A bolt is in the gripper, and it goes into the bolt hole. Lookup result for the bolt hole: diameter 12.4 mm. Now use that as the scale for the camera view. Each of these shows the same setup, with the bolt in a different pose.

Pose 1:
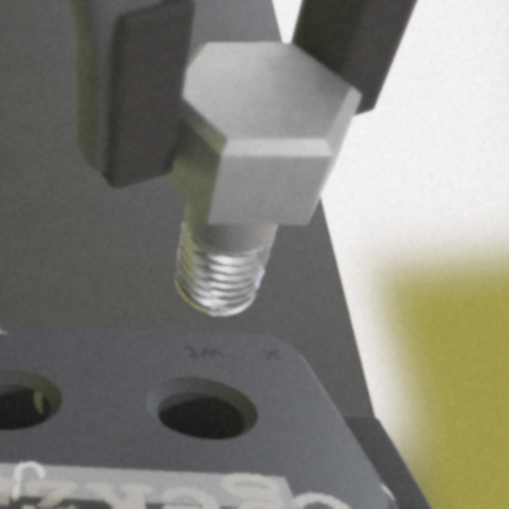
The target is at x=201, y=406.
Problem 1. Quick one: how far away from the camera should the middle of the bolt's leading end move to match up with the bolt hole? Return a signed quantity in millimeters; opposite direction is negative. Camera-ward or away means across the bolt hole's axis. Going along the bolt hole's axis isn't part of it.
-6

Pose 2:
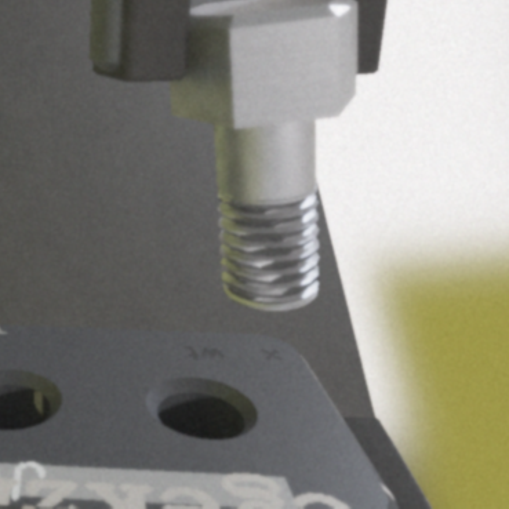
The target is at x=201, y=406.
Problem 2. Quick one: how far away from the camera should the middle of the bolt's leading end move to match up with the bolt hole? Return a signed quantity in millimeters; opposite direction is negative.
3

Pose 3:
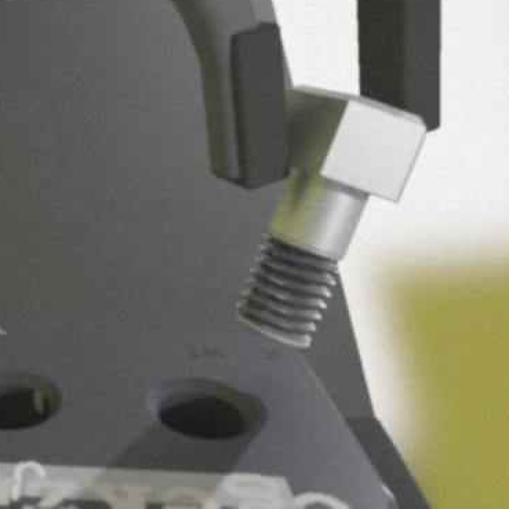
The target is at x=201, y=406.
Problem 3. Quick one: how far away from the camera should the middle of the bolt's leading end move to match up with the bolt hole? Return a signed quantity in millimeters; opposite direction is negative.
-12

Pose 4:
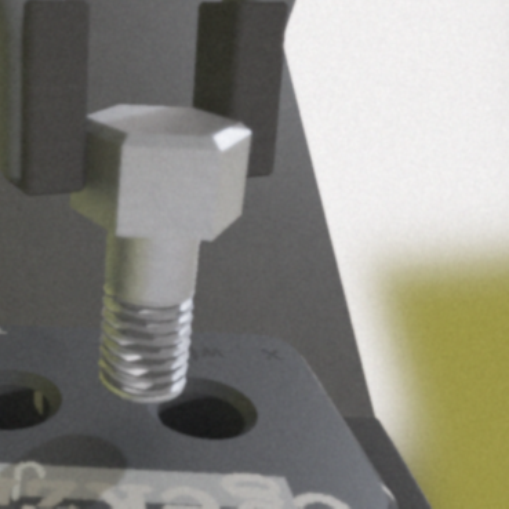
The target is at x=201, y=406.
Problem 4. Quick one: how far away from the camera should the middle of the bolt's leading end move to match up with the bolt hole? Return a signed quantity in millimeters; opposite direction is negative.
5

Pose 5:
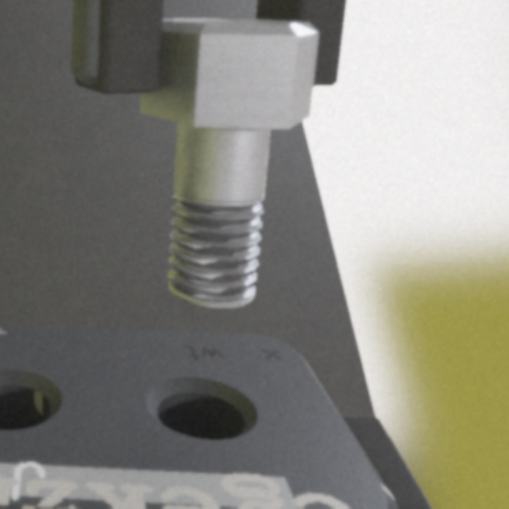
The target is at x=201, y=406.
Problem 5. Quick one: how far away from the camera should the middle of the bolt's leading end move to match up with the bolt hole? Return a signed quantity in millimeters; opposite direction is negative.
0

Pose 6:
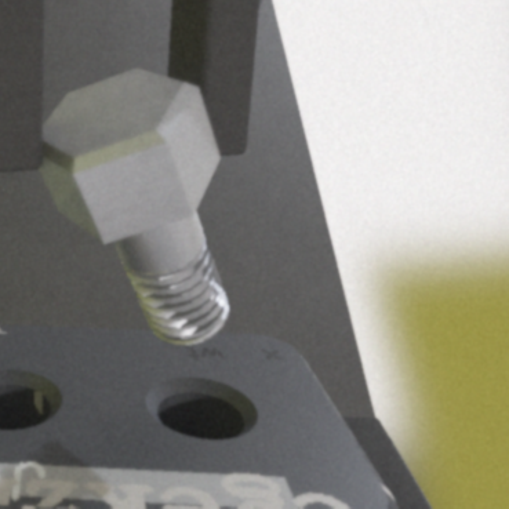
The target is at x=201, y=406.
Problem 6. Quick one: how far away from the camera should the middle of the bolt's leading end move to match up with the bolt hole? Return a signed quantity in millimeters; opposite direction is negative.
-4

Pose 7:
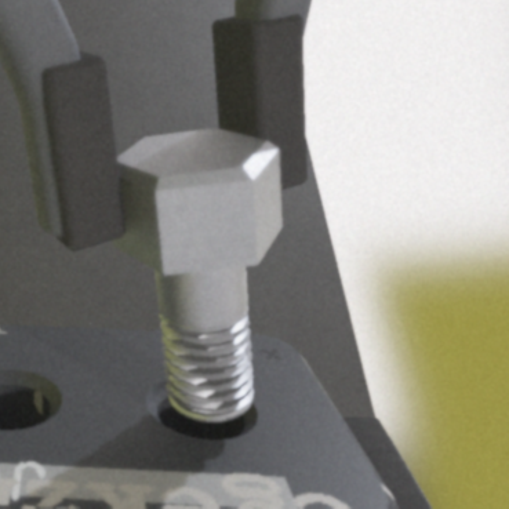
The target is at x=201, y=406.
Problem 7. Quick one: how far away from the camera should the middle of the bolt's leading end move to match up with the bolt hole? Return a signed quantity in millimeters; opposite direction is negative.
1

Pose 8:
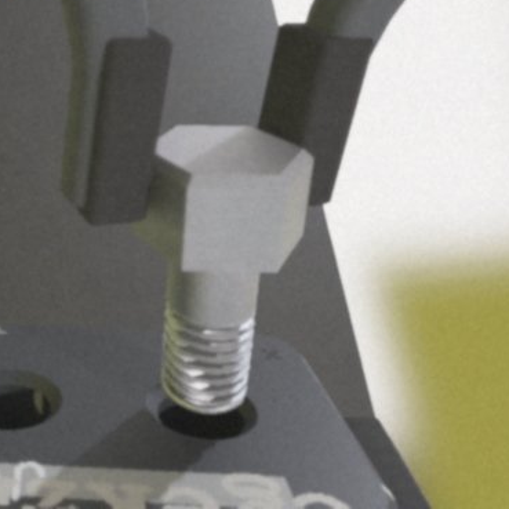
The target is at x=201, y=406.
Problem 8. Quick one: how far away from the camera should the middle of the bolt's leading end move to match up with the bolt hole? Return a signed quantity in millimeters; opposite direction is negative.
0
